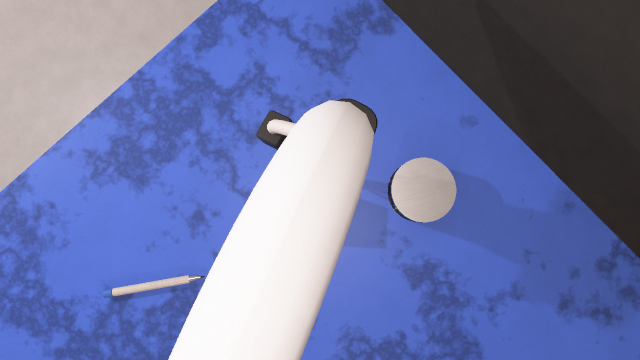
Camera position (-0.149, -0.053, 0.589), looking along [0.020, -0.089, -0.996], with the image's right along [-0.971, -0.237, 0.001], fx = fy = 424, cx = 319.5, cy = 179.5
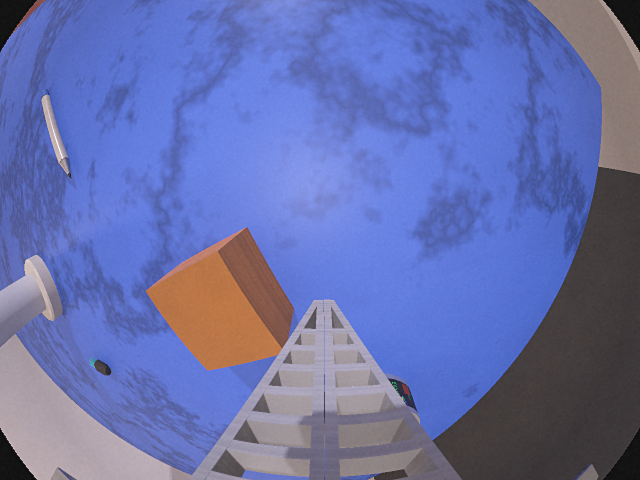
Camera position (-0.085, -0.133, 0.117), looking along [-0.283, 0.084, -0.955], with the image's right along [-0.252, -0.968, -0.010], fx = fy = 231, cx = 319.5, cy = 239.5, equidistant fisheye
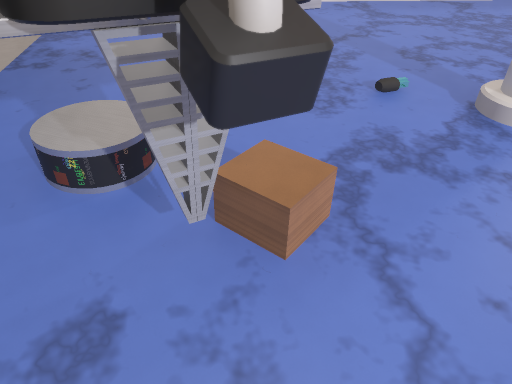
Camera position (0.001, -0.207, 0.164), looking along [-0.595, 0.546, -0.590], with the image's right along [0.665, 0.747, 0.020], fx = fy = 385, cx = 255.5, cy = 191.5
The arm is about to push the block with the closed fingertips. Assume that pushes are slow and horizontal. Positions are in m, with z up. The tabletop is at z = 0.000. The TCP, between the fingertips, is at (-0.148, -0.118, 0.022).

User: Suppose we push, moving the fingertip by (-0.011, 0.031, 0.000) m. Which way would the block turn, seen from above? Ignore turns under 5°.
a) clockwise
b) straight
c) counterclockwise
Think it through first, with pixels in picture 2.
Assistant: The push goes from (323, 308) to (273, 335).
In picture 2, it goes mostly left.
The center of mass is at (223, 302).
The push's line passes below the center of mass.
Pushing left, below the center of mass, turns it clockwise.
Answer: a
